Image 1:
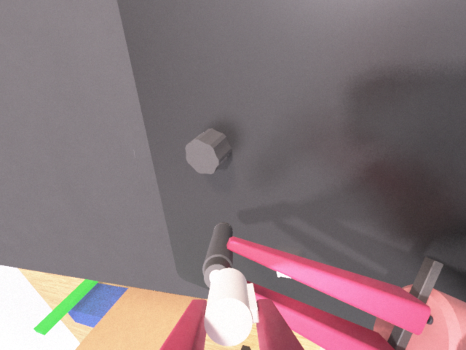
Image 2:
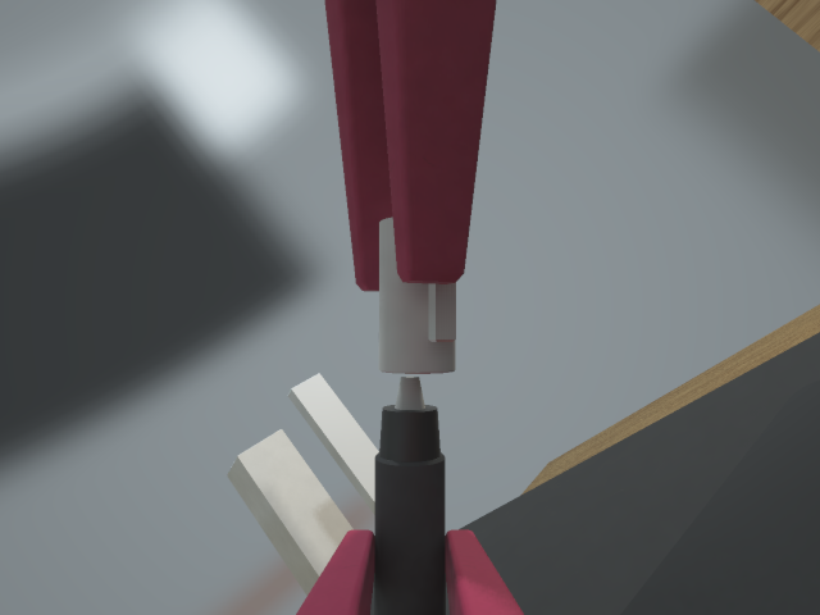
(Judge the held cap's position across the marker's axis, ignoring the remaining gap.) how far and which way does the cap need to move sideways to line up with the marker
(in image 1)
5.7 mm left

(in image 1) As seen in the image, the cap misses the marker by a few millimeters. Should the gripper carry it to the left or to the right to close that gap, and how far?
To the left, 5.7 mm

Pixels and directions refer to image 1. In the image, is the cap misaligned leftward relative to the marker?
No
